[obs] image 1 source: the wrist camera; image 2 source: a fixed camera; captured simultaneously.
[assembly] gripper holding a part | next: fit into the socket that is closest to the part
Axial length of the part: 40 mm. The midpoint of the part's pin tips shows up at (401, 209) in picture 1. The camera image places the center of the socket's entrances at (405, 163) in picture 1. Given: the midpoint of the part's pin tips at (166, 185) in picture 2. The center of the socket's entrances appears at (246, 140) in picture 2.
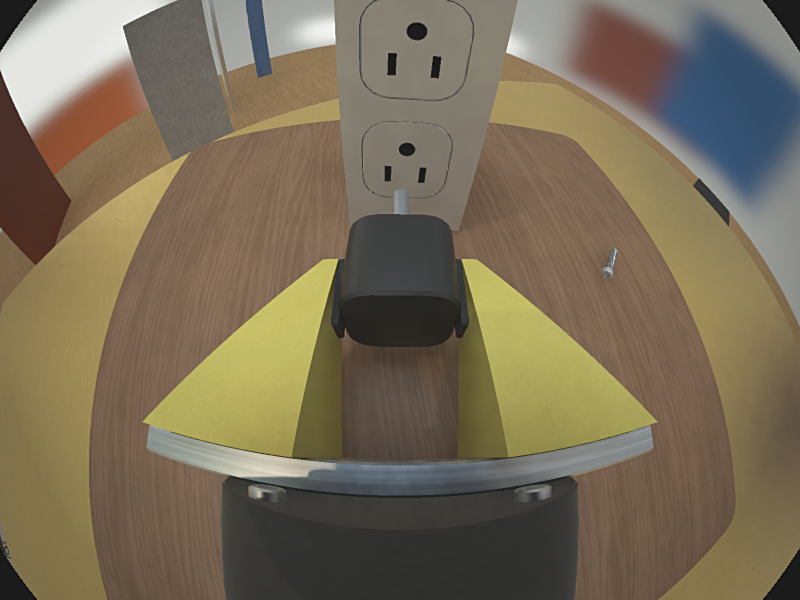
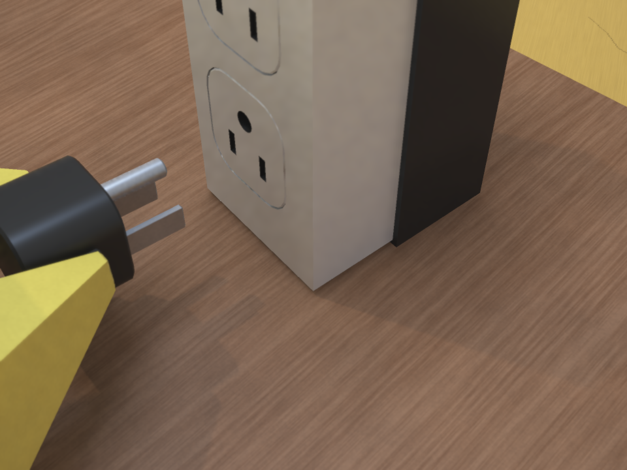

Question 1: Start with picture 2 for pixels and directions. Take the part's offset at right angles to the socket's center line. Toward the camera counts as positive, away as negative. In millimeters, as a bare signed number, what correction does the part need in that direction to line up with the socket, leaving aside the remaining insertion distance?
3
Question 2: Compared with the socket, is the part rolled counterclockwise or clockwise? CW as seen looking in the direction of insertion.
counterclockwise
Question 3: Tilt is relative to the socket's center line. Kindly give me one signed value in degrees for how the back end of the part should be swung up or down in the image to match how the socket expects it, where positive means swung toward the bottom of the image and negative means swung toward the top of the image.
+2°
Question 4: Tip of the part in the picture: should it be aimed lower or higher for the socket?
higher
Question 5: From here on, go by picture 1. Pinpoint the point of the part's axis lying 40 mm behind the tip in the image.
(399, 325)
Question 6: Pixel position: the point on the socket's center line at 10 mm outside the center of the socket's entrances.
(406, 179)
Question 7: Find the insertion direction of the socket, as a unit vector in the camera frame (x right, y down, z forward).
[0.00, -0.87, 0.50]
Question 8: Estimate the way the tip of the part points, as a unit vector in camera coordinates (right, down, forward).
[0.01, -0.85, 0.53]
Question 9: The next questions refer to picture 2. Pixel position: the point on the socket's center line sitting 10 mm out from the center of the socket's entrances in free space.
(212, 157)
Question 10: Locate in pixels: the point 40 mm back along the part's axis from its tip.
(7, 263)
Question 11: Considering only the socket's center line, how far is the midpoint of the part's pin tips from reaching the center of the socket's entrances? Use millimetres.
22 mm
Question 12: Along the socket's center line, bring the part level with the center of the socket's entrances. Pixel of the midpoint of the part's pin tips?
(242, 144)
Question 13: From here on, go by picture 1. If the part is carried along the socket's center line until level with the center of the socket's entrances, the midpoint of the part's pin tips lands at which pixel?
(401, 168)
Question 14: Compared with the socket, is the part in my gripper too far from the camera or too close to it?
It's too far from the camera.
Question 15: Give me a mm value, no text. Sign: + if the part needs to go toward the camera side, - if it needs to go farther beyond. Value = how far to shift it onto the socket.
3
